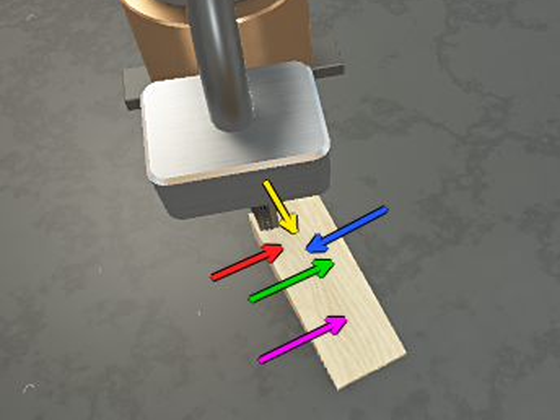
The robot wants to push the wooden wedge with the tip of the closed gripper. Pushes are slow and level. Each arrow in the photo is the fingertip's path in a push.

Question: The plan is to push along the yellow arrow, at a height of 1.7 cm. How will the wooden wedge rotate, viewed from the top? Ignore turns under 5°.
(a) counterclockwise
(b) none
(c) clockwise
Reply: b
